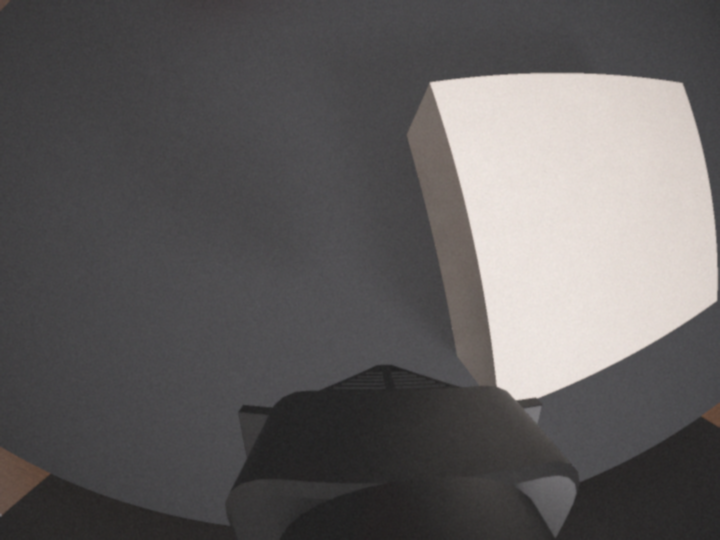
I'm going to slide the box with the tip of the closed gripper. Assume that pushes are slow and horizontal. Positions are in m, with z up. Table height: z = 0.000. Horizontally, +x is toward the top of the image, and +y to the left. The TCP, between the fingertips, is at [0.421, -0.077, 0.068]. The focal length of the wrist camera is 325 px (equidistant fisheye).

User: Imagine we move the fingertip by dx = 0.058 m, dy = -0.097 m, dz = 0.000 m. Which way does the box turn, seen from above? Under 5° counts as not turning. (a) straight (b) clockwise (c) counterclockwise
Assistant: a

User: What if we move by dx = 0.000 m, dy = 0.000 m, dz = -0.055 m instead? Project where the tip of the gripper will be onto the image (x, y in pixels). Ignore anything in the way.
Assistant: [378, 336]

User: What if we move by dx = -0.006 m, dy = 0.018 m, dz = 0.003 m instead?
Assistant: [346, 384]
